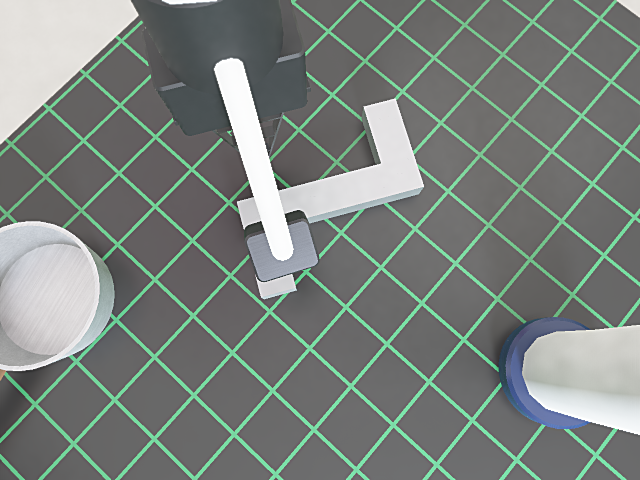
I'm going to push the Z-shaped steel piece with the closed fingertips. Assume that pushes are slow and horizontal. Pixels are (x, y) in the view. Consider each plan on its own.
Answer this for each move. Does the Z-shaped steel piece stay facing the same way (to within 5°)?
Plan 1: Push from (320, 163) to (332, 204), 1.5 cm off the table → Yes.
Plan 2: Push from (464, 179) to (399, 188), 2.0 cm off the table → Yes.
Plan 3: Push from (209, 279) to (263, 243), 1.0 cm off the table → Yes.
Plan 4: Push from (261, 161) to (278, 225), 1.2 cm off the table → No.
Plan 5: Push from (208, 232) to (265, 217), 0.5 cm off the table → Yes.
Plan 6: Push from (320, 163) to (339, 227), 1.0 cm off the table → Yes.
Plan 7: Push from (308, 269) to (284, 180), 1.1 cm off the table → No.
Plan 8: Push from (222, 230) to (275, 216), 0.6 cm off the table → Yes.
